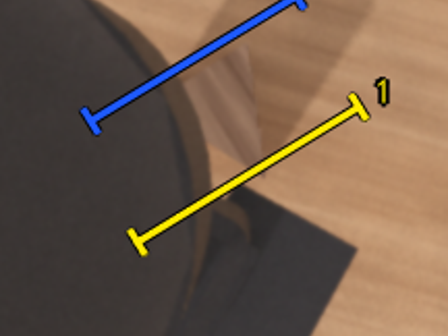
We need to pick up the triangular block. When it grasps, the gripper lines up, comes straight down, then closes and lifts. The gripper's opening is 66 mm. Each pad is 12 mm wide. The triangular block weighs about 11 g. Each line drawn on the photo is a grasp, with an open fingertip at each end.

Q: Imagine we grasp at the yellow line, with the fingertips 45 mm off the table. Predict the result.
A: The fingers miss it, and close on air.
